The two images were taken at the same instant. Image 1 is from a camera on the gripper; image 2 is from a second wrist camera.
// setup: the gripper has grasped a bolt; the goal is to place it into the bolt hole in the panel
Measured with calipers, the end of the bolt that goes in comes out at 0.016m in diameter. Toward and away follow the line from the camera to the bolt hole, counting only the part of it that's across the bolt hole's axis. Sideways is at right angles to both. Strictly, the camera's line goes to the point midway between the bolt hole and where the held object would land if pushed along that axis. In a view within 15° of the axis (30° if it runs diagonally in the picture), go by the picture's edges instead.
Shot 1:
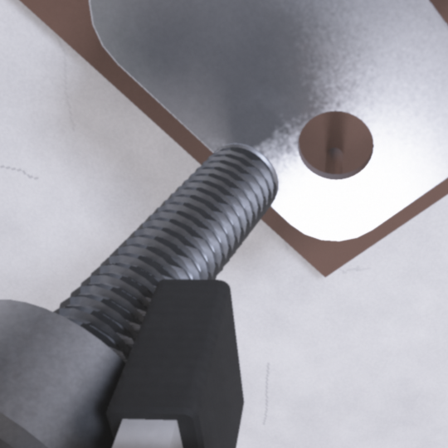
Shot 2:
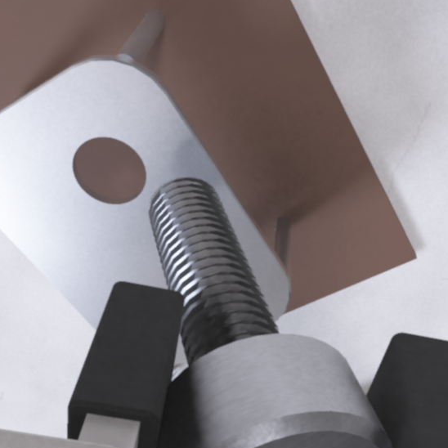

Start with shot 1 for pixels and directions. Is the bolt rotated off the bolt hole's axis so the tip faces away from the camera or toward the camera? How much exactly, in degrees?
Toward, 4.8°

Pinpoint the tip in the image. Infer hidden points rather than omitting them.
(245, 176)

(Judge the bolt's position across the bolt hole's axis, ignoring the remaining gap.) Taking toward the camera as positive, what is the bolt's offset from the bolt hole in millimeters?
-4 mm

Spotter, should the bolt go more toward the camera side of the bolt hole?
Yes

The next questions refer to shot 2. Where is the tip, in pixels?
(184, 207)

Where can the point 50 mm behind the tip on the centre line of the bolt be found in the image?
(241, 369)

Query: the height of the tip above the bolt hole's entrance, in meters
0.011 m

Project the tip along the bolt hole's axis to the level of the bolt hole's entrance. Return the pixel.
(191, 183)

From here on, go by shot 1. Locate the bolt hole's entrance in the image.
(335, 146)

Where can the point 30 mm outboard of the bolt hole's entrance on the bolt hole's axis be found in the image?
(332, 221)

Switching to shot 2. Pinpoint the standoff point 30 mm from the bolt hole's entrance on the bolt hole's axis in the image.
(73, 242)

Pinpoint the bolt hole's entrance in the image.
(109, 171)

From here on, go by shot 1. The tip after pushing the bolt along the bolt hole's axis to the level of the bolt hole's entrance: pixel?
(252, 151)

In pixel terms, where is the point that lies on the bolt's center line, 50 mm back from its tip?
(101, 340)
